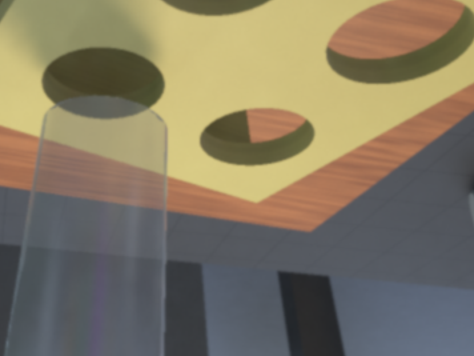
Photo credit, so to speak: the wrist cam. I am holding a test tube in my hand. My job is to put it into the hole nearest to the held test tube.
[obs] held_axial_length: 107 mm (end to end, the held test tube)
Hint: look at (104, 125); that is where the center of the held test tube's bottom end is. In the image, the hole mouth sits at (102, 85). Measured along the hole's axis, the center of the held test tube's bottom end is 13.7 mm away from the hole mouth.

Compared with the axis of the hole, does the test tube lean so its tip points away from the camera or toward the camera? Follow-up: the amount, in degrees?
2° toward
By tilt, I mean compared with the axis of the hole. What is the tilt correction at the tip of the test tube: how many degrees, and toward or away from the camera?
2° away from the camera
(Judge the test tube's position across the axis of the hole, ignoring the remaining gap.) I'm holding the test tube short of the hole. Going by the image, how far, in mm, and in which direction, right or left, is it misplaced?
0.8 mm, right
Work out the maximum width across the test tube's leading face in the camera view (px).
112
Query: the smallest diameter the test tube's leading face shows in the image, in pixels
56
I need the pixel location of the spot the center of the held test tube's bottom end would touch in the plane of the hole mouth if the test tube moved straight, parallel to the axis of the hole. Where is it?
(106, 77)
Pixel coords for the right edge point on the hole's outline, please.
(164, 88)
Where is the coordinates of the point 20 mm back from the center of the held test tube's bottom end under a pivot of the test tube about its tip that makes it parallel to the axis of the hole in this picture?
(102, 209)
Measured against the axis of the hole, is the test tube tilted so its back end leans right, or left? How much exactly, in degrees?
3° left
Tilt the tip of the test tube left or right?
Left
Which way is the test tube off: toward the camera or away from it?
Toward the camera, 3.7 mm.
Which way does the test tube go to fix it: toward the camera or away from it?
Away from the camera, 3.7 mm.
